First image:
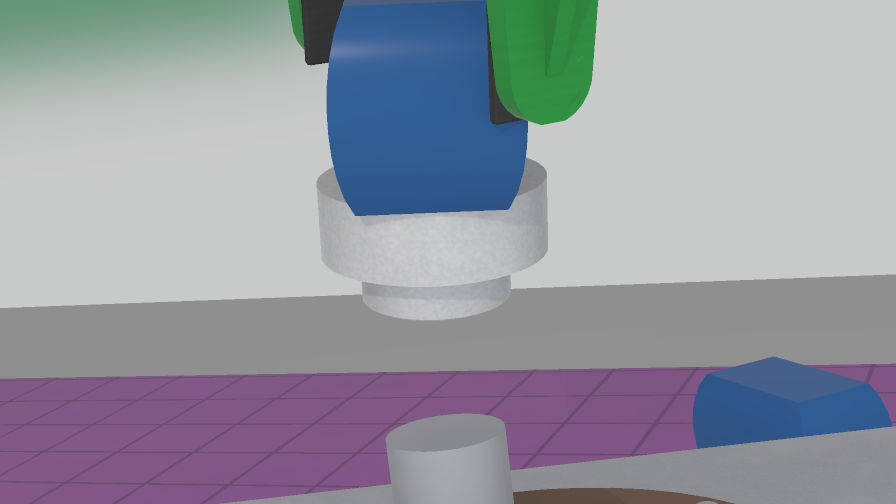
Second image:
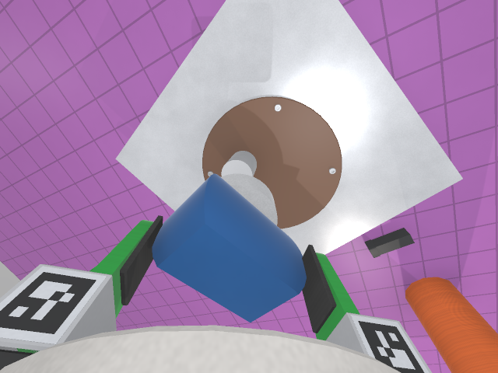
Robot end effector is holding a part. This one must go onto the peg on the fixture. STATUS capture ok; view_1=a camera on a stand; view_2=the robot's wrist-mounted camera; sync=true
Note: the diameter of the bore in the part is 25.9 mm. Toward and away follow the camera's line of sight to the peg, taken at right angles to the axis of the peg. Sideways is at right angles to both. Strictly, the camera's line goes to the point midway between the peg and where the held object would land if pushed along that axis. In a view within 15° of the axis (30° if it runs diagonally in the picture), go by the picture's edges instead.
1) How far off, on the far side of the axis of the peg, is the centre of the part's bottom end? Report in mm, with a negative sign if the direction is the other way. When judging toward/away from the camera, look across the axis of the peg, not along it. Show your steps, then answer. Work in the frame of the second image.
The second image: leading end at [238, 199], peg at [236, 175]
The first image: leading end at [436, 294], peg at [445, 432]
Let g be the gap along the axis, d the offset away from the second image's camera, and s the offset to the right in the second image
s ≈ 8.7 mm
In the second image it looks 12.4 mm out along the axis: 0.41 g + 0.91 d - 0.06 s = 12.4
In the first image it looks 25.9 mm out along the axis: 0.96 g - 0.09 d - 0.28 s = 25.9
Solving: g = 29.6 mm, d = 0.9 mm
Answer: 0.9
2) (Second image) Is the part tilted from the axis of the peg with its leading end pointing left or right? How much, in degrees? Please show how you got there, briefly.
Leading end at [238, 199]
50 mm back along its center line: [233, 261]
If it were straight, that would be at [214, 256]
The difference has a component of 19.3 px right
At about 2.47 px/mm, that's 19.3 / 2.47 = 7.8 mm
Its rear end leans asin(7.8 / 50) = 9° that way, so its leading end points left
Answer: Left, 9 degrees
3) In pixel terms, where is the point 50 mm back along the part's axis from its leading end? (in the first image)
[425, 33]
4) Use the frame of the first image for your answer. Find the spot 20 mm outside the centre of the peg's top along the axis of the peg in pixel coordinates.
[433, 334]
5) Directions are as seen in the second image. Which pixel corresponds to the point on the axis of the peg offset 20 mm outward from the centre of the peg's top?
[230, 185]
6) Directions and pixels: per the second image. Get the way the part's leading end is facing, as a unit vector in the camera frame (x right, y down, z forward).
[0.00, -0.44, 0.90]
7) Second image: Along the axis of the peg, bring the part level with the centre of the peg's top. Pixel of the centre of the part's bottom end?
[246, 181]
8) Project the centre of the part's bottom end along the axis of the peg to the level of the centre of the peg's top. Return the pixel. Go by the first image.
[455, 443]
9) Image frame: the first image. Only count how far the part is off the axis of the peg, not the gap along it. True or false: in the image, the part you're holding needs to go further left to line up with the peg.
True
